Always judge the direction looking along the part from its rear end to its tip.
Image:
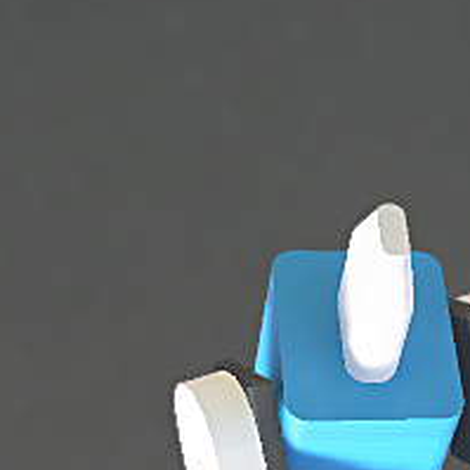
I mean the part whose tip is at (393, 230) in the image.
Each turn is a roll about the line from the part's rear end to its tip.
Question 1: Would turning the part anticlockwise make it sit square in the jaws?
No
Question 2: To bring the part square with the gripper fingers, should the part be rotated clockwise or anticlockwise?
Clockwise
